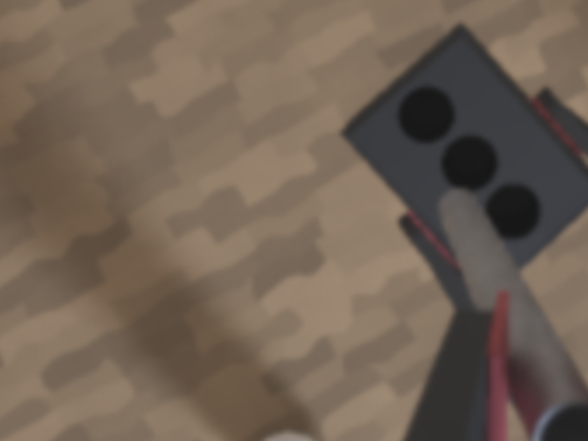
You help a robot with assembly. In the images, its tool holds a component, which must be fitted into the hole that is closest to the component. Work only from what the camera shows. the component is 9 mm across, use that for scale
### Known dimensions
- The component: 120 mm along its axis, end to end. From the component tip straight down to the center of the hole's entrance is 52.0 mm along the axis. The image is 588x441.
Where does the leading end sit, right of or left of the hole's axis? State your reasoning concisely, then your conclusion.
Leading end at [458, 208], hole at [469, 163]
Gap along the axis ≈ 52.0 mm
Pushed straight in, it lands at [458, 165]
Its miss has a component of 11.6 px left
Scale that way ≈ 3.57 px/mm
Offset = 11.6 / 3.57 = 3.2 mm
=> Left
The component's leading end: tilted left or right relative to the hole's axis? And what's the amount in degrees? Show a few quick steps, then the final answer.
Leading end at [458, 208]
50 mm back along its center line: [487, 268]
If it were straight, that would be at [458, 272]
The difference has a component of 29.6 px right
At about 5.61 px/mm, that's 29.6 / 5.61 = 5.3 mm
Its tail end leans asin(5.3 / 50) = 6° that way, so its leading end points left
=> Left, 6 degrees
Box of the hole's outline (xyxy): [441, 134, 498, 191]
